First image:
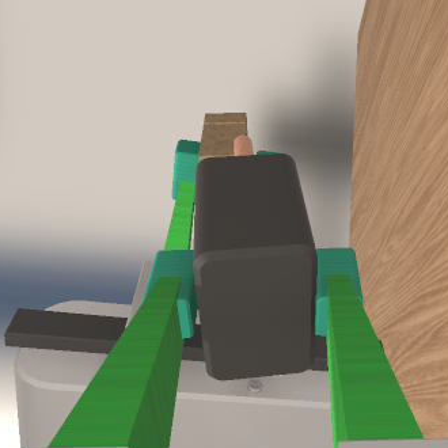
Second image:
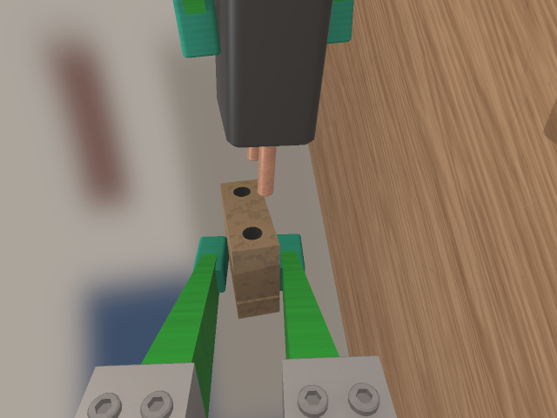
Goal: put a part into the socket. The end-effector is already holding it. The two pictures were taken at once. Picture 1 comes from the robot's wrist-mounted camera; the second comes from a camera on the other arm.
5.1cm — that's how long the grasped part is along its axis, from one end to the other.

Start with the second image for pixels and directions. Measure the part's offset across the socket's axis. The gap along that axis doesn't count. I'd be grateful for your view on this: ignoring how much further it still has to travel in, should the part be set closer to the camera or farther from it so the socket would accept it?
closer
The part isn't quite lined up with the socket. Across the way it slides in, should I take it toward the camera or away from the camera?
toward
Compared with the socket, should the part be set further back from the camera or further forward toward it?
Further forward
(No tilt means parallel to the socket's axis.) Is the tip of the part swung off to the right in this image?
No.
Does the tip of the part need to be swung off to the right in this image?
Yes.
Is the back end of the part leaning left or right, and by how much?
Right, 4°
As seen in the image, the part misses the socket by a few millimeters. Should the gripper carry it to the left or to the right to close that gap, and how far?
To the left, 4 mm
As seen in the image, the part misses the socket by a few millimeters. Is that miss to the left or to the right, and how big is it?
To the right, 4 mm
